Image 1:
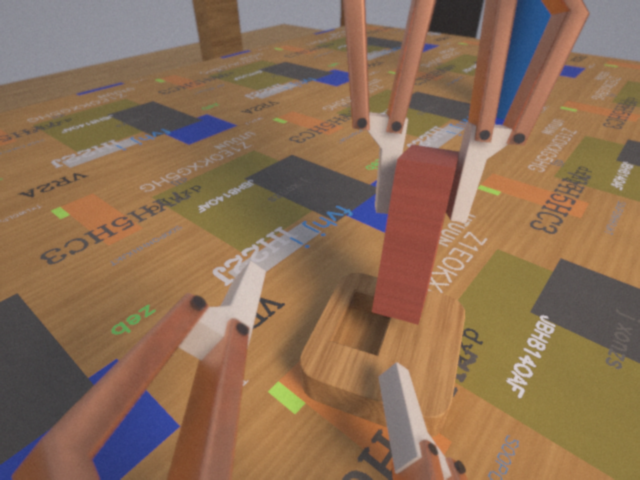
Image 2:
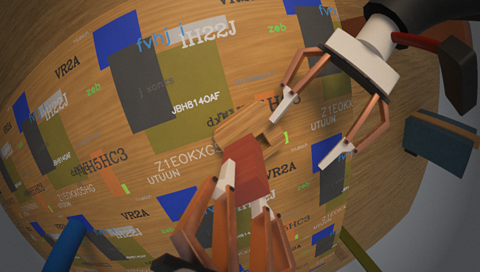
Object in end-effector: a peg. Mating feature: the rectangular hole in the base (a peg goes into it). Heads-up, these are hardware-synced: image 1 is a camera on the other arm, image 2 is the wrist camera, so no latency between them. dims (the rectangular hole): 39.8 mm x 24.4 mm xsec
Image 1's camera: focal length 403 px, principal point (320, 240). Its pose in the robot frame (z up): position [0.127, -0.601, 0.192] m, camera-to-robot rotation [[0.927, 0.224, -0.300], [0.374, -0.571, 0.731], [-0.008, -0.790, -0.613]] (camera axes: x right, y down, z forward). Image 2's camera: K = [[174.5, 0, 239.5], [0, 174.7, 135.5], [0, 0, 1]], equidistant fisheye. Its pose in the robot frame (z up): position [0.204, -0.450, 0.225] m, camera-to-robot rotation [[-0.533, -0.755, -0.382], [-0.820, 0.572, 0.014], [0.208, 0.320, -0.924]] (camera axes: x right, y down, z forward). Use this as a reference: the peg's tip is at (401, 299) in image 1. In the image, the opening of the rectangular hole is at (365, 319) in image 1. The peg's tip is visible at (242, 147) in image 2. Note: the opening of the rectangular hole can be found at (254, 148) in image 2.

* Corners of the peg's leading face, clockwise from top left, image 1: (388, 278), (428, 288), (418, 325), (371, 311)
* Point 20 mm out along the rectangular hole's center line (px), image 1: (367, 294)
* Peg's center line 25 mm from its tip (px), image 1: (410, 259)
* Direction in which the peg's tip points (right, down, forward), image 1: [-0.08, 0.91, 0.42]
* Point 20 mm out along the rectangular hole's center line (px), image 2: (259, 154)
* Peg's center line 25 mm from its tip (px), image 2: (243, 159)
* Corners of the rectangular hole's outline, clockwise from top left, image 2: (237, 150), (262, 132), (271, 146), (247, 163)
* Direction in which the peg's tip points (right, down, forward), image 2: [0.00, -0.45, 0.89]
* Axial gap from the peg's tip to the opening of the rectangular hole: 10.9 mm
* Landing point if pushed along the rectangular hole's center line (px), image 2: (240, 144)
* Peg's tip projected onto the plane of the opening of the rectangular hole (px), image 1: (399, 312)

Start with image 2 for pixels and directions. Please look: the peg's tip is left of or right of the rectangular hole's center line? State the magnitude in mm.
19.1 mm left

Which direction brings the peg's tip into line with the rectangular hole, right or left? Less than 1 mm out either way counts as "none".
Right

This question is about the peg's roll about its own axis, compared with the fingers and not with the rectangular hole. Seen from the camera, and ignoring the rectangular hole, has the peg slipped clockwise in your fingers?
Yes

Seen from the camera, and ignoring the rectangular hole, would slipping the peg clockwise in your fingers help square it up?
No

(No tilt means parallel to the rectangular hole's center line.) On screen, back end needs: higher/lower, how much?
Higher, 8°

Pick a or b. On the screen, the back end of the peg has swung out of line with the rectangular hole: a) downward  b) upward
a

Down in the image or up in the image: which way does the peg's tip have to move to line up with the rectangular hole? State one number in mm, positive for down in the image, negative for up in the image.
7.5

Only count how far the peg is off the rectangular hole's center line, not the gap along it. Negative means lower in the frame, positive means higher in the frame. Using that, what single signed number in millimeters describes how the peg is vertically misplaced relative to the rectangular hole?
+7.5 mm
